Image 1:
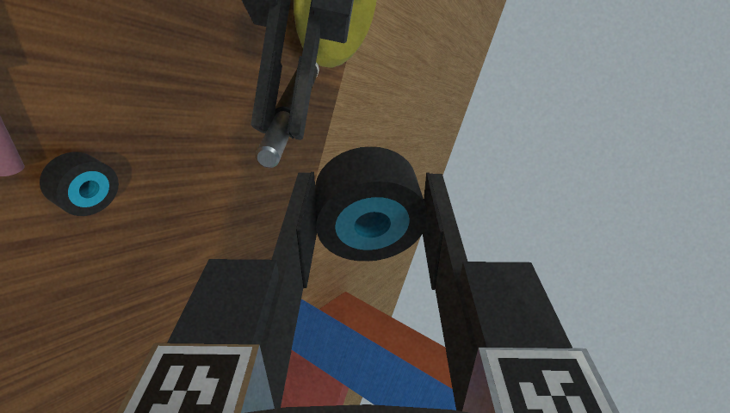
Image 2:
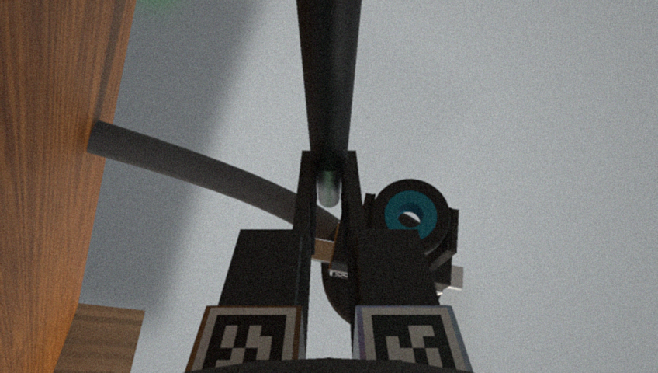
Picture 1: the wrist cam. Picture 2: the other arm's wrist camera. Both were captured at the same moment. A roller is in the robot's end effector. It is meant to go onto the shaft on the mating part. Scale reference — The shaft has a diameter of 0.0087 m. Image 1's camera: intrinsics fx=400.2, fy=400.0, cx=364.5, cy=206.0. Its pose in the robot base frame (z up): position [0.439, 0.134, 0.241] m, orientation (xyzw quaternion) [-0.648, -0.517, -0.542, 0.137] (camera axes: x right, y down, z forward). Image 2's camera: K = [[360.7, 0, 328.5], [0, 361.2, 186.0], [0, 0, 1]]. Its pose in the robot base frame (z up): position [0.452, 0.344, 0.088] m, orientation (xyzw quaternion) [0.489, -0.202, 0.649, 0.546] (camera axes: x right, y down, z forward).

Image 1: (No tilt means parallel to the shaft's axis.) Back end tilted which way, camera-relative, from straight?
Away from the camera.
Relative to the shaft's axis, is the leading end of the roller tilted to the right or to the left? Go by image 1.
left
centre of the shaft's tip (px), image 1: (266, 158)
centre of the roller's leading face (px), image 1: (365, 187)
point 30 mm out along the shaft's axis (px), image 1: (244, 206)
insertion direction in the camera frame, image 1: [0.01, -0.56, 0.83]
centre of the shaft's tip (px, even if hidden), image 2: (328, 198)
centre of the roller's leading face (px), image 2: (410, 215)
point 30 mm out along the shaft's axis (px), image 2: (328, 222)
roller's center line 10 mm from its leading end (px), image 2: (409, 219)
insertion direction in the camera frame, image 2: [0.00, -0.42, -0.91]
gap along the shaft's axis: 11.9 mm
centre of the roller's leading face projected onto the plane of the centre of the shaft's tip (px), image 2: (416, 204)
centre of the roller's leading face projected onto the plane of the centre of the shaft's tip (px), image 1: (366, 169)
